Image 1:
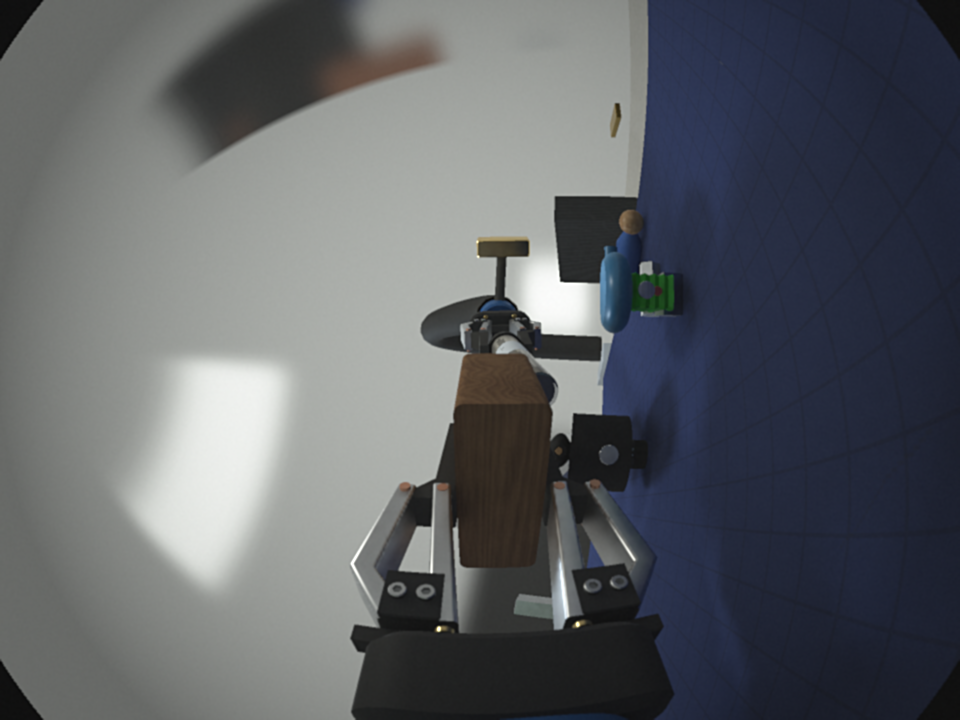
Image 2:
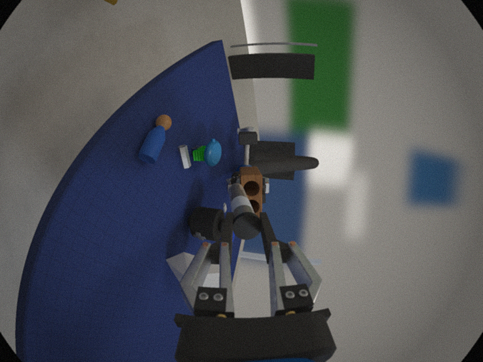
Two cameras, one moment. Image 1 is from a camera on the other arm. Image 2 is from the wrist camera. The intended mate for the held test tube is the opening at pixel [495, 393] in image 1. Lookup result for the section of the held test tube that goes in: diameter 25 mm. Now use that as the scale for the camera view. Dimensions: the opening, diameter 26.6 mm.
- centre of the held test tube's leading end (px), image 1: (538, 393)
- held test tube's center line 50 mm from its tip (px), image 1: (520, 368)
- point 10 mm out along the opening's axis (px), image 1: (494, 387)
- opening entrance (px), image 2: (251, 188)
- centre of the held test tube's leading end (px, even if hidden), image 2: (235, 190)
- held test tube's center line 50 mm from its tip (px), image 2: (239, 202)
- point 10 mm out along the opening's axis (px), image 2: (251, 190)
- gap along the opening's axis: 2.9 mm
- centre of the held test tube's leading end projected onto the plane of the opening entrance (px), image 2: (236, 189)
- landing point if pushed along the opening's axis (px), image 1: (539, 395)

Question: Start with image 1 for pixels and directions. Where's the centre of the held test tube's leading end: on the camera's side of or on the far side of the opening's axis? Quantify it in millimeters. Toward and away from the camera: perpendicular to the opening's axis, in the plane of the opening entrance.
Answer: far side, 7.9 mm

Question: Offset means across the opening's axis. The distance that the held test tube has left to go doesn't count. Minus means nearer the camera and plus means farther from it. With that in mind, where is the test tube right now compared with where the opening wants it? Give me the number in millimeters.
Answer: +7.9 mm

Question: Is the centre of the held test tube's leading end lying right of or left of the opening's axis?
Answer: right

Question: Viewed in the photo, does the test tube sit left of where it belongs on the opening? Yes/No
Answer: No

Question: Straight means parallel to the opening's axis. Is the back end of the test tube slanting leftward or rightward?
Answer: It slants leftward.

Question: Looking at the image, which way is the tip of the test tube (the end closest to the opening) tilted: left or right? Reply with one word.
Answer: right
